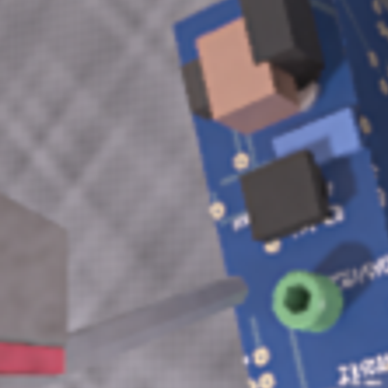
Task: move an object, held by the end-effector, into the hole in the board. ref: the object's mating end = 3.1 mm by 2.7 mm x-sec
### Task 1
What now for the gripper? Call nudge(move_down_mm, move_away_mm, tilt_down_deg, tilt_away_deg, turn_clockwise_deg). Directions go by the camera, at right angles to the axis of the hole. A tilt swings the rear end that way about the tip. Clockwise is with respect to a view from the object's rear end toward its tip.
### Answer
nudge(-0.5, -1.0, -13, 12, -14)
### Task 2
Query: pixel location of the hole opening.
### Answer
(297, 299)
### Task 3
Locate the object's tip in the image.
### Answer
(235, 289)
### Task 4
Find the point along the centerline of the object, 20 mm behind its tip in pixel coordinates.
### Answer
(145, 324)
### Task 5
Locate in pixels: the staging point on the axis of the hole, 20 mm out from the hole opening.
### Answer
(196, 275)
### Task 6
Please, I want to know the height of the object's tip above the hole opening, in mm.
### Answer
11.3
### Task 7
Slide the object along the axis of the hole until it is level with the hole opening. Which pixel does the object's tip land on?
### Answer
(288, 301)
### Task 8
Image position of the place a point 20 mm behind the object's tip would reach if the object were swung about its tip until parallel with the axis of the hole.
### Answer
(111, 260)
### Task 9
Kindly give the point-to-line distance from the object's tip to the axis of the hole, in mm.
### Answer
1.1
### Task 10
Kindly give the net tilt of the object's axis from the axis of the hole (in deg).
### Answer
18
